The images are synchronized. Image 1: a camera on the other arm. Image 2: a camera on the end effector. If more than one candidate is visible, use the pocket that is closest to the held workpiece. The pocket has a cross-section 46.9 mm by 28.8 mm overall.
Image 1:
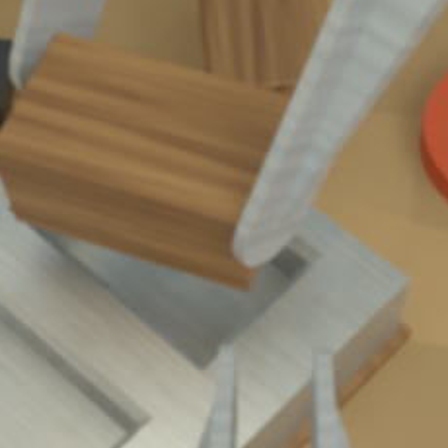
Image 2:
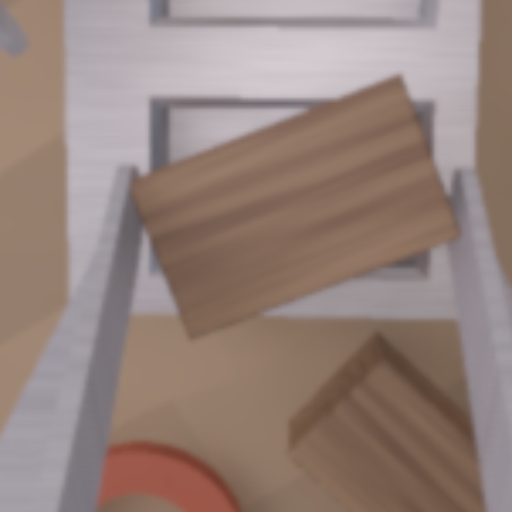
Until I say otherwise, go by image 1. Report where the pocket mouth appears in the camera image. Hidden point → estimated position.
[163, 232]
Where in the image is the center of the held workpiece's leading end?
[158, 198]
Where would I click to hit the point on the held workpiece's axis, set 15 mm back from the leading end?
[150, 147]
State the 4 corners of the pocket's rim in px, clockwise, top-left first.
[22, 208], [129, 119], [308, 256], [201, 357]
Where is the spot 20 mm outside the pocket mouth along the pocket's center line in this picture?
[157, 166]
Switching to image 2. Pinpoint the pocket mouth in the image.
[289, 189]
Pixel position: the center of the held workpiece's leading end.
[294, 197]
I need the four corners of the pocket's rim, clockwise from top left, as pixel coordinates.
[160, 107], [423, 110], [418, 270], [160, 265]
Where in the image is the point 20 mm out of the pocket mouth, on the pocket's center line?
[287, 203]
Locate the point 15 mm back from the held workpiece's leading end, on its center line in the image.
[293, 205]
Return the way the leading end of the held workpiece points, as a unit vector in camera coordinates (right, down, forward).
[0.04, -0.11, 0.99]
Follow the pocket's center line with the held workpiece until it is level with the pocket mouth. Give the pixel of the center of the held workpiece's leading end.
[294, 191]
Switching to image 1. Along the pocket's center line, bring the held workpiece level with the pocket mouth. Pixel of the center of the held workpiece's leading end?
[161, 228]
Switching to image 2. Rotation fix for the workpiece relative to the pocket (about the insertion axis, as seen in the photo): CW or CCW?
CW
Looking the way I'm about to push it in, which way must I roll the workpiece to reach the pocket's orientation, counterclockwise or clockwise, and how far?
Clockwise, 22°.
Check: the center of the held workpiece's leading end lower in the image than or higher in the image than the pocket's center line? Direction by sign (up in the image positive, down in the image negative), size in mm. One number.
-0.3
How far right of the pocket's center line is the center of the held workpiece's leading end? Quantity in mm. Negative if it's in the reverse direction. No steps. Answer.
0.9
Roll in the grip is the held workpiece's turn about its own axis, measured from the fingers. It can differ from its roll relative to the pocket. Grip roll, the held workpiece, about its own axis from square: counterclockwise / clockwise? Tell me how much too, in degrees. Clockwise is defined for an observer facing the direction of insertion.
22° counterclockwise
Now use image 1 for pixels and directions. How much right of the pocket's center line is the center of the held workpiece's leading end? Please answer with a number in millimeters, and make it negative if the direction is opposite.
-0.3
